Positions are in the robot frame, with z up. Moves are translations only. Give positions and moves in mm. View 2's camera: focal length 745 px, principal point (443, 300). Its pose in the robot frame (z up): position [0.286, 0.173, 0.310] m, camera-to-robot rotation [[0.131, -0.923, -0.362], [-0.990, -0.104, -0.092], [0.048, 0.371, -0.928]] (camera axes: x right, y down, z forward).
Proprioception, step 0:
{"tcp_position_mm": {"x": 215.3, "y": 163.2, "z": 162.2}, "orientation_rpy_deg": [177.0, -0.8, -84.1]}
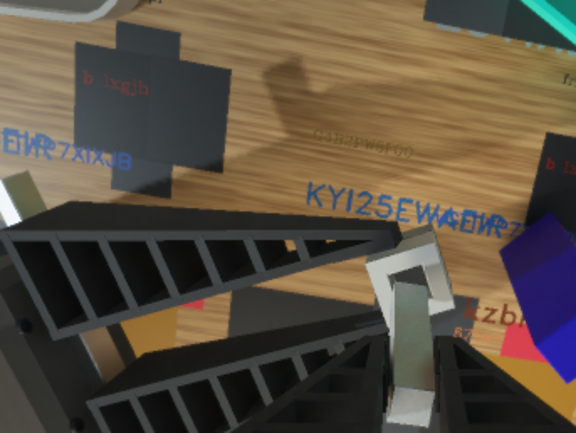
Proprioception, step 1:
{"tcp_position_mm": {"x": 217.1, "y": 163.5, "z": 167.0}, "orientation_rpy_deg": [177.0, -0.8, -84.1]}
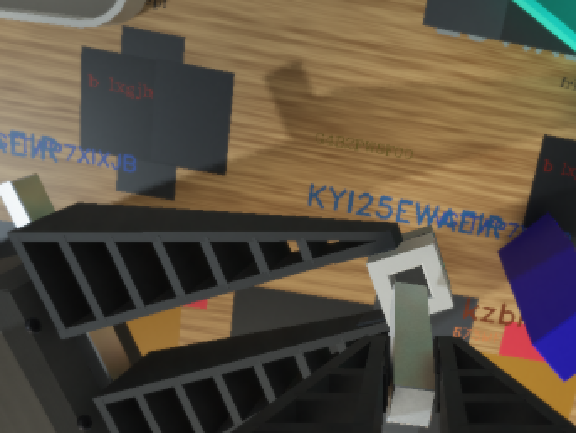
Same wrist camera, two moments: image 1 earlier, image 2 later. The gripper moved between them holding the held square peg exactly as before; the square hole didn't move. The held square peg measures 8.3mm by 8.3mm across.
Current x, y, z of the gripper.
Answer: {"x": 217.1, "y": 163.5, "z": 167.0}

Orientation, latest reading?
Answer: [177.0, -0.8, -84.1]

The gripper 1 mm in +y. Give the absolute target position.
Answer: {"x": 217.1, "y": 164.5, "z": 167.0}

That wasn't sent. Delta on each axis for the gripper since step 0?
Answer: {"x": 1.8, "y": 0.3, "z": 4.8}
